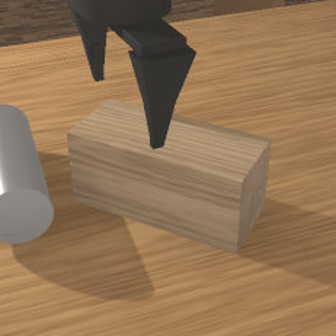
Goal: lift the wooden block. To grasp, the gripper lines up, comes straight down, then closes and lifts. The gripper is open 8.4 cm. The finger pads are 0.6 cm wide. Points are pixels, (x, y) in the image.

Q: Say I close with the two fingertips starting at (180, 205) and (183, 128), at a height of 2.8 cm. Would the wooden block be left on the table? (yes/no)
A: no
